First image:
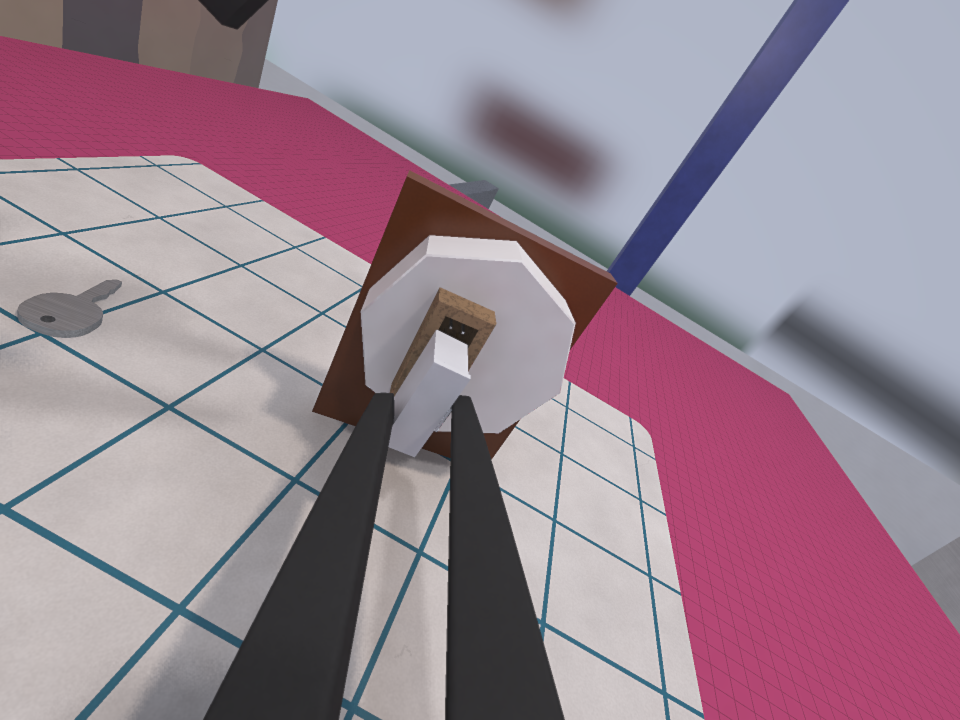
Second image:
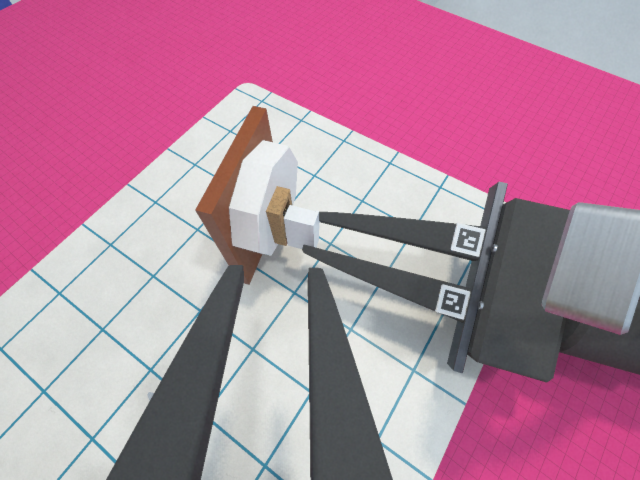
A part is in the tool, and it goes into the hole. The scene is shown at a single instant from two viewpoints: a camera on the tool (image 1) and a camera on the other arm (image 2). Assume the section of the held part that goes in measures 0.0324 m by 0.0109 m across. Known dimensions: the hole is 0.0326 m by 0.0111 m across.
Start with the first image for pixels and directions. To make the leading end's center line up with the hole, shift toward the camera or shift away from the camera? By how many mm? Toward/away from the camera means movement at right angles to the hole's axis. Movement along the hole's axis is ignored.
4.4 mm toward
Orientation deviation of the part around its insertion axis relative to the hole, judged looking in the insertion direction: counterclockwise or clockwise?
clockwise
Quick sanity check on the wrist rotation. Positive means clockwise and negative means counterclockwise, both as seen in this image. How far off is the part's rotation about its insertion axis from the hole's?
4.0°
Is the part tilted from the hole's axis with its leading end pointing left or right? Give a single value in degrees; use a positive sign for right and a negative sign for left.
0.0
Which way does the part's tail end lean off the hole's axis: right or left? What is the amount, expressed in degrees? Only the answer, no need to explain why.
0.0°
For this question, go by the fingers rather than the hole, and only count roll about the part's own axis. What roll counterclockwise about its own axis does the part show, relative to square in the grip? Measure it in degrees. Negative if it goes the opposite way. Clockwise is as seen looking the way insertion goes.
-27.1
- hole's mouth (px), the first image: (439, 363)
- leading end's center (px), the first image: (427, 374)
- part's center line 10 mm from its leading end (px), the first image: (425, 393)
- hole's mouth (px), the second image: (288, 219)
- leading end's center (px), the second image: (288, 226)
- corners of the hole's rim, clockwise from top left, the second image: (288, 198), (293, 225), (287, 238), (282, 212)
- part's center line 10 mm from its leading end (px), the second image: (302, 229)
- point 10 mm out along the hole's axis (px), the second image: (302, 223)
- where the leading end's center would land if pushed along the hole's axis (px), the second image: (288, 226)
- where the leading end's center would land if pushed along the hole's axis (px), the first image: (427, 374)
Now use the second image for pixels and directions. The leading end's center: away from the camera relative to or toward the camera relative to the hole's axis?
away
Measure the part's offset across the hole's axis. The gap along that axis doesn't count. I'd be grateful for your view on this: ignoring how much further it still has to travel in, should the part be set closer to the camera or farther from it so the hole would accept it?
closer
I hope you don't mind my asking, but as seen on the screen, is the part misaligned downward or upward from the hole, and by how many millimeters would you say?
Downward, 4.2 mm
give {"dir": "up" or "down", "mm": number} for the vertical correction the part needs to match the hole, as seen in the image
{"dir": "up", "mm": 4.2}
